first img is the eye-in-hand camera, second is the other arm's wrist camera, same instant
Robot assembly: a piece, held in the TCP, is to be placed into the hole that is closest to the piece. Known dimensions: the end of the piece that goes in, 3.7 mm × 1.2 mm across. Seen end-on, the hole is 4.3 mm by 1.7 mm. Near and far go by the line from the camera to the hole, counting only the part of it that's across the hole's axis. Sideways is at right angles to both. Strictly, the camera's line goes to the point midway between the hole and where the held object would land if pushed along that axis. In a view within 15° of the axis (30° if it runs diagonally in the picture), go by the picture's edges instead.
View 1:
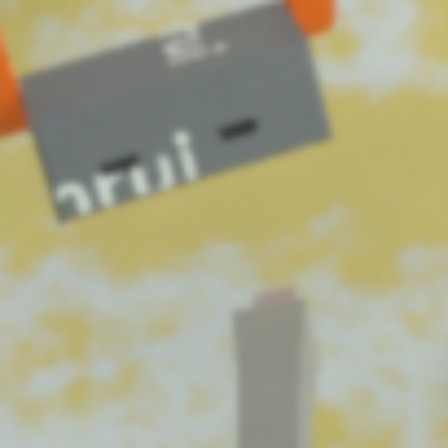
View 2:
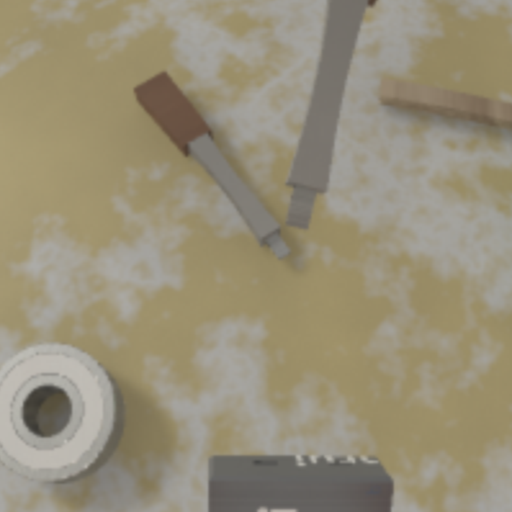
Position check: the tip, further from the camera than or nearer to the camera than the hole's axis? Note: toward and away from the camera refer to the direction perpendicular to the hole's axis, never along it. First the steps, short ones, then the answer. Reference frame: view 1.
View 1: tip at [275, 295], hole at [238, 129]
View 2: tip at [296, 227], hole at [265, 462]
Let g be the gap along the axis, d the offset away from view 1's camera, and s the offset to the right in view 1
s ≈ -3.8 mm
In view 1 it looks 14.4 mm out along the axis: 0.4 g + 0.92 d + 0.02 s = 14.4
In view 2 it looks 37.9 mm out along the axis: 0.95 g + 0.31 d - 0.08 s = 37.9
Solving: g = 40.1 mm, d = -1.7 mm
Final answer: nearer
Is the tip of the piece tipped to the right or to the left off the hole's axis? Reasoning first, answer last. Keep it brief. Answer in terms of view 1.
Tip at [275, 295]
20 mm back along its center line: [274, 424]
If it were straight, that would be at [327, 405]
The difference has a component of 55.4 px to the left
At about 12.82 px/mm, that's 55.4 / 12.82 = 4.3 mm
Its rear end leans asin(4.3 / 20) = 12° that way, so its tip points to the right
Final answer: right
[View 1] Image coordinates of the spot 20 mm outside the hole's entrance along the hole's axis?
[275, 201]
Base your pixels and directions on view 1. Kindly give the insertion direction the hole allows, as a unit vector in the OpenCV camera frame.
[-0.23, -0.26, 0.94]
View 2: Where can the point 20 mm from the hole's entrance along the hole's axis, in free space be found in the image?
[268, 349]
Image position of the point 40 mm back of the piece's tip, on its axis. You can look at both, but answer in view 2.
[346, 5]
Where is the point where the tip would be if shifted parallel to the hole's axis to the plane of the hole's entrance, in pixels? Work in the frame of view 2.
[289, 464]
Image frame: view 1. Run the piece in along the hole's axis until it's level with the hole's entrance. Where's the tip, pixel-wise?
[200, 132]
